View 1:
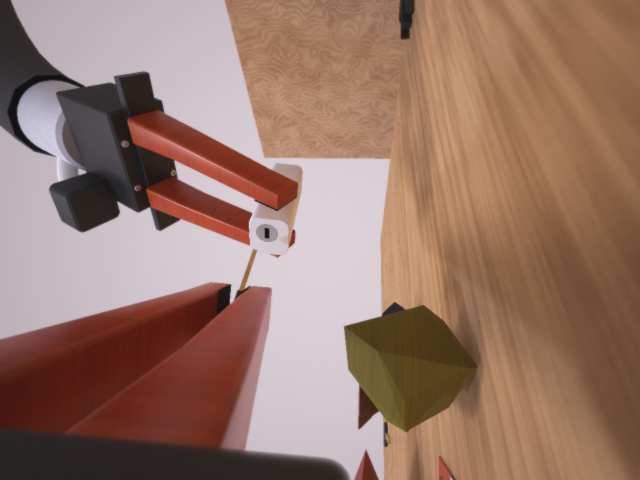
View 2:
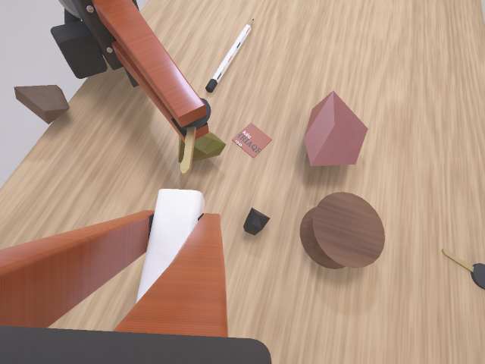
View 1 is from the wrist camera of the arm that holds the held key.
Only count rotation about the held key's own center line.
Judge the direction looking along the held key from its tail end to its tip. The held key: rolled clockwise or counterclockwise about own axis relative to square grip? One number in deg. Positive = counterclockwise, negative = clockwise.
-17.5
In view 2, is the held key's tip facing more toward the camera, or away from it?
toward
